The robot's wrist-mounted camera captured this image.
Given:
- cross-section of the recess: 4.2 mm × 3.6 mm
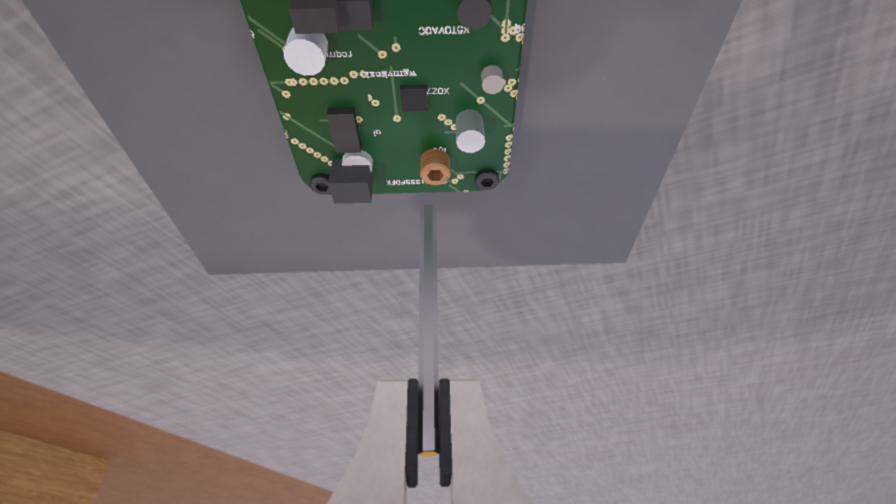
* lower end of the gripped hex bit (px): (428, 209)
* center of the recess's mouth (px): (435, 175)
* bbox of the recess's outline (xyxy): [427, 169, 443, 181]
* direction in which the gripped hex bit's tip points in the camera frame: [-0.03, -0.81, 0.59]
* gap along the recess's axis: 10.7 mm
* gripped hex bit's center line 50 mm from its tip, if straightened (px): (428, 437)
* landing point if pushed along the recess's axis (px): (428, 175)
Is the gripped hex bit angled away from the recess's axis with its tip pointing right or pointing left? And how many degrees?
0 degrees
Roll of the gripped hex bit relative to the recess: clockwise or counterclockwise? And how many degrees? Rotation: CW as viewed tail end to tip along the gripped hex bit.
clockwise, 3 degrees
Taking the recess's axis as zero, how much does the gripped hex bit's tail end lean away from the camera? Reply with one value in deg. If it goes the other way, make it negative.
+1
